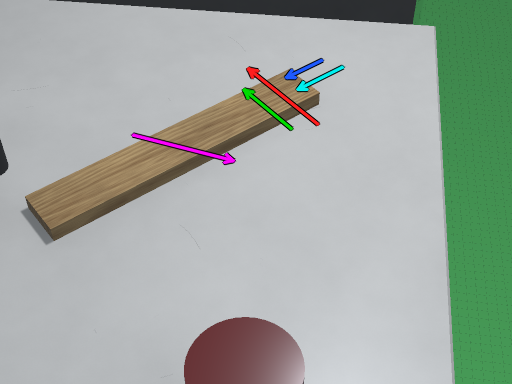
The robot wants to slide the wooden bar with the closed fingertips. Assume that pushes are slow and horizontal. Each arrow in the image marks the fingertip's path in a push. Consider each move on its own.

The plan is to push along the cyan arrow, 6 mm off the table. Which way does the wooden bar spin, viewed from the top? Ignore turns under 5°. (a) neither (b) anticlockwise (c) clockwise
a

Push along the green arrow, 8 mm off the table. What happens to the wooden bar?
It slides, and turns counterclockwise by about 25° (seen from above).

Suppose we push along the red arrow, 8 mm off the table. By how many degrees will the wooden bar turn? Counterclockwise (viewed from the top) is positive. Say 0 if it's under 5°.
28
